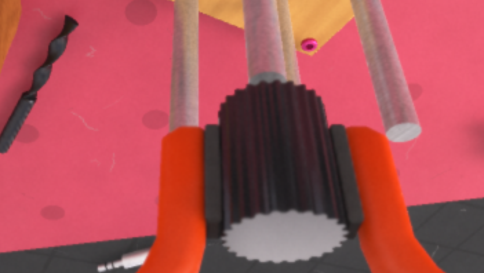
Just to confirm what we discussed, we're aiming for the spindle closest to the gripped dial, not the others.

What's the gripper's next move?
It's lined up and straight, so guide it straight on.
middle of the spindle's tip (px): [267, 83]
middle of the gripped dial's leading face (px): [270, 112]
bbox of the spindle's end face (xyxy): [248, 71, 287, 95]
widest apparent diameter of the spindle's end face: 39 px
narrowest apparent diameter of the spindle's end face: 24 px
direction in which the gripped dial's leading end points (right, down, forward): [0.00, -0.75, 0.67]
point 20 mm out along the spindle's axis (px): [278, 189]
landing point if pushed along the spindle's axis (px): [267, 83]
